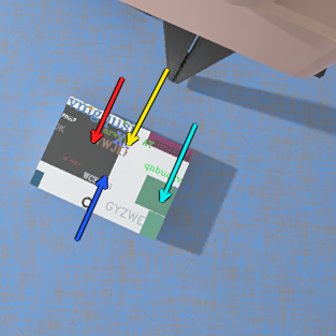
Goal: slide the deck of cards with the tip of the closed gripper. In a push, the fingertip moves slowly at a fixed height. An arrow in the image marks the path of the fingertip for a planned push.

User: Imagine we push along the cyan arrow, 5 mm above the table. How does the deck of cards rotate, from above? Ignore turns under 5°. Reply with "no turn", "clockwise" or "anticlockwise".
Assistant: clockwise

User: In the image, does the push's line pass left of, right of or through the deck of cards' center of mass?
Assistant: Right of it

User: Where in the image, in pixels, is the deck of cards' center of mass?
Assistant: [112, 168]

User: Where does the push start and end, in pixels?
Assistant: From [195, 125] to [162, 200]
